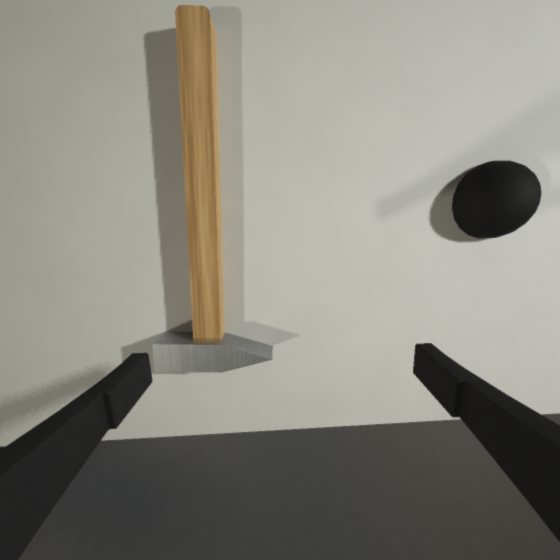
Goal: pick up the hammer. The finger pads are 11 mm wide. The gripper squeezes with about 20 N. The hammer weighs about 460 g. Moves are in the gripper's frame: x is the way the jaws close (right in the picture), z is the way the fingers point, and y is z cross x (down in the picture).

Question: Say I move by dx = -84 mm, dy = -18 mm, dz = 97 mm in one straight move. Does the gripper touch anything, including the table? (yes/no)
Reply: no

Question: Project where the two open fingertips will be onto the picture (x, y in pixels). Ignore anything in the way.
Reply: (94, 279) and (238, 274)

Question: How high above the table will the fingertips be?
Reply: 35 mm

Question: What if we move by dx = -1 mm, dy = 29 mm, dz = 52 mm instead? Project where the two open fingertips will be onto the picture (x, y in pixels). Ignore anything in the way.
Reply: (193, 365) and (366, 359)

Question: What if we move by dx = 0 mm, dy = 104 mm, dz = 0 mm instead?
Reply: (179, 556) and (397, 548)

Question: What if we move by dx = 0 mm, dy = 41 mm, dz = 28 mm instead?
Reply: (184, 408) and (381, 401)

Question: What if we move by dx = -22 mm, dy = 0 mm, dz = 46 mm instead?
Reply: (149, 326) and (336, 320)
